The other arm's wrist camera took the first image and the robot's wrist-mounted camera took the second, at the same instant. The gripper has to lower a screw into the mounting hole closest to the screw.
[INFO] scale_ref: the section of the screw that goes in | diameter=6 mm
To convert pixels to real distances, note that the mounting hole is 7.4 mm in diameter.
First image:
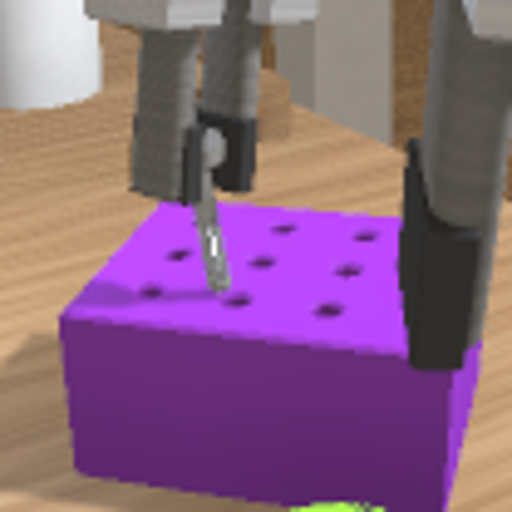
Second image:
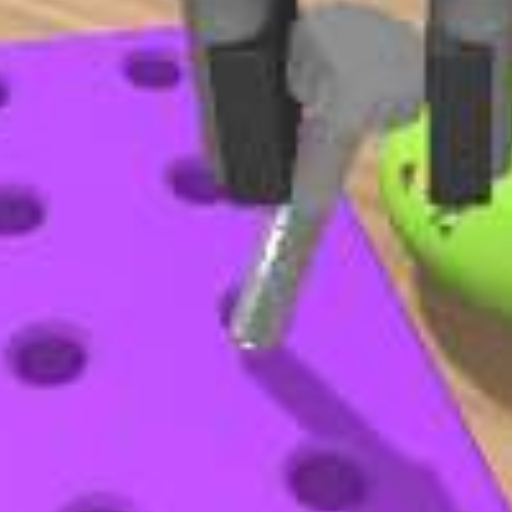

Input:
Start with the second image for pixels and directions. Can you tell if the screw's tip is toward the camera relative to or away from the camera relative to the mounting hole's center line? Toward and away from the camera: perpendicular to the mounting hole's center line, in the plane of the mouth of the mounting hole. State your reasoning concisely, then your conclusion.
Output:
The second image: leading end at (254, 331), mounting hole at (259, 311)
The first image: leading end at (220, 286), mounting hole at (234, 299)
Let g be the gap along the axis, d the offset away from the second image's camera, and s the offset to the right in the second image
s ≈ -0.3 mm
In the second image it looks -2.2 mm out along the axis: 0.68 g + 0.73 d = -2.2
In the first image it looks 3.4 mm out along the axis: 0.89 g - 0.29 d - 0.34 s = 3.4
Solving: g = 2.1 mm, d = -5.0 mm
=> toward
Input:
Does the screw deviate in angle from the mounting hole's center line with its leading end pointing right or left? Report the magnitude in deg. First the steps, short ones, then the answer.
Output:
Leading end at (254, 331)
30 mm back along its center line: (333, 134)
If it were straight, that would be at (279, 122)
The difference has a component of 55.1 px right
At about 10.28 px/mm, that's 55.1 / 10.28 = 5.4 mm
Its tail end leans asin(5.4 / 30) = 10° that way, so its leading end points left
=> left, 10 deg
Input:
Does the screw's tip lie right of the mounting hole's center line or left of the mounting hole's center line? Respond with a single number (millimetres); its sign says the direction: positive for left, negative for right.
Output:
0.3
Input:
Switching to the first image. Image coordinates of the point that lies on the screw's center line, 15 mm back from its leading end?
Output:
(210, 235)
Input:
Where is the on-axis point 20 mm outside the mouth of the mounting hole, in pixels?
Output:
(232, 225)
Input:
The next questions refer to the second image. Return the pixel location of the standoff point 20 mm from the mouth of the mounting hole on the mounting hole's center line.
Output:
(275, 181)
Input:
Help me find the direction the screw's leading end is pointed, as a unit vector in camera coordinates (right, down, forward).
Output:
[-0.34, 0.74, 0.58]
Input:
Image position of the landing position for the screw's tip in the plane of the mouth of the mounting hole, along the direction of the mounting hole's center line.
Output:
(253, 343)
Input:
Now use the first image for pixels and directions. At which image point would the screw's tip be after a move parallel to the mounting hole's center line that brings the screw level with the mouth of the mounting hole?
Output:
(220, 293)
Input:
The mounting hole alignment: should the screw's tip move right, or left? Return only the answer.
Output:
right
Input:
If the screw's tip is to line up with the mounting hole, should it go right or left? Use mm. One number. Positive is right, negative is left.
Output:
3.5
